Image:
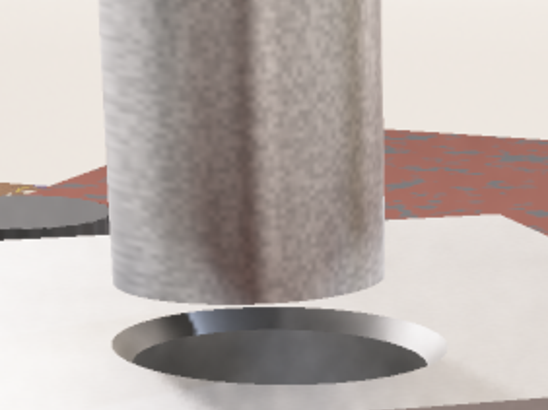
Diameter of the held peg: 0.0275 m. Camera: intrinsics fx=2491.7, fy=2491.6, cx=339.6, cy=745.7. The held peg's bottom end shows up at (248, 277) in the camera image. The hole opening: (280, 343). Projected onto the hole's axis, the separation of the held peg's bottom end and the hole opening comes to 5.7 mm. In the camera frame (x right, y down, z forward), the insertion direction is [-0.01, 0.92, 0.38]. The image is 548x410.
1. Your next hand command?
Shift the held peg 0.3 cm to the right and 0.4 cm toward the viewer. Then push it straight in.
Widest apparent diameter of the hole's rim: 295 px
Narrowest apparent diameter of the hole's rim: 69 px
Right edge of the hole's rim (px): (427, 344)
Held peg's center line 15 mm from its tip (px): (243, 125)
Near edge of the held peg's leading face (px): (247, 304)
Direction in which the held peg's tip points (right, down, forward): [0.02, 0.93, 0.37]
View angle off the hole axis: 77°
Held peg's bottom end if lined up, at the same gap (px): (280, 286)
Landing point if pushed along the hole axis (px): (248, 333)
